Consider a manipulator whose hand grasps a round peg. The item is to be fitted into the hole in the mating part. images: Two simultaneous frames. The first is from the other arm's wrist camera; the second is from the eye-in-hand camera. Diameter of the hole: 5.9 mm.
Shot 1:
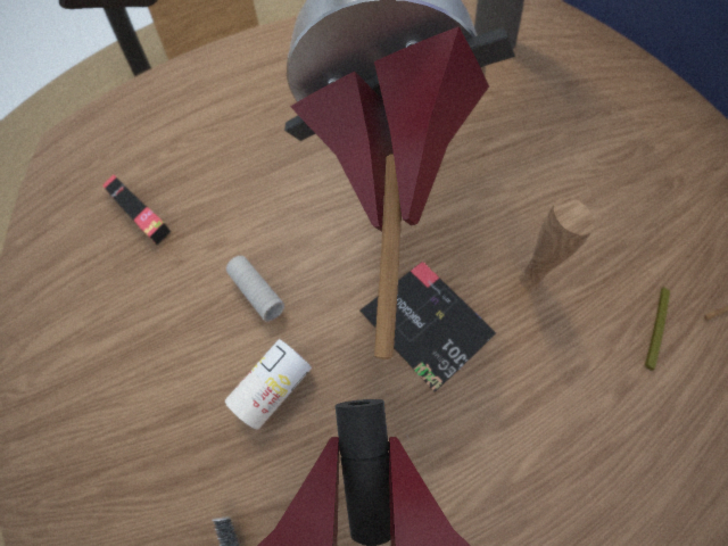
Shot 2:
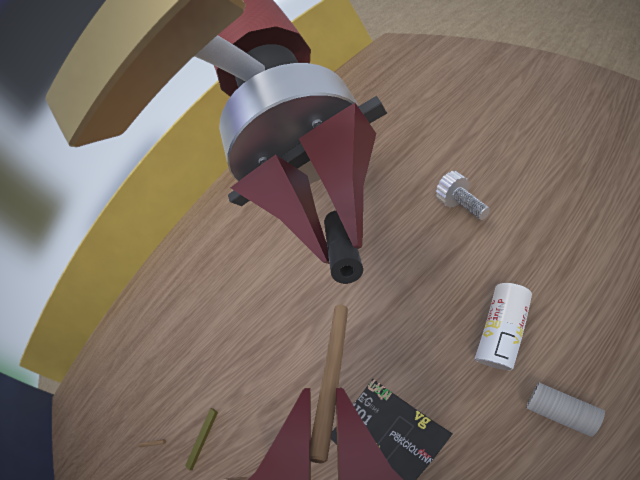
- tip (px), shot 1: (383, 358)
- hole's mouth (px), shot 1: (359, 403)
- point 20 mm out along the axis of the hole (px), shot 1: (352, 333)
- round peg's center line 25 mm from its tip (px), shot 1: (388, 274)
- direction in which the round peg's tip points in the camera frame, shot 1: [-0.07, 0.99, -0.10]
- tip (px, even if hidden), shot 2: (341, 308)
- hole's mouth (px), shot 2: (347, 271)
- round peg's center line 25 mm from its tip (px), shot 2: (334, 357)
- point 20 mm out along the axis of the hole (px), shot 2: (353, 305)
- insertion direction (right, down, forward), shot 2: [-0.06, -0.54, 0.84]
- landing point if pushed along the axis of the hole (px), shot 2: (338, 288)
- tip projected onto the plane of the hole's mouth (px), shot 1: (387, 397)
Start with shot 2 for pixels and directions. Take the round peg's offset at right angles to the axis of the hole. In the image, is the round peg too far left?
Yes
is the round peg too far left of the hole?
yes
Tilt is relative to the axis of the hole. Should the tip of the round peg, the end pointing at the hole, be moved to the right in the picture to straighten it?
No
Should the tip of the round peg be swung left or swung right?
It should be swung left.
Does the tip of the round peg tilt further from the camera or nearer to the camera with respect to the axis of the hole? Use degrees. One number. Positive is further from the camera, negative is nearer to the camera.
+3
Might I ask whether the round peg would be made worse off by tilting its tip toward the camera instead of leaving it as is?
No
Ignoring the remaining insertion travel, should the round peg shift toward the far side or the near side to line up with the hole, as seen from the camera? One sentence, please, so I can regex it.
It should shift toward the near side.
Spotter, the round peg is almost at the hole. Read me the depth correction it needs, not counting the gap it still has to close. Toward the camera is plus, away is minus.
+8.9 mm
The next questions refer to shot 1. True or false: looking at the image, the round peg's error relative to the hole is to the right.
True
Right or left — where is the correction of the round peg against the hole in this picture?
Left
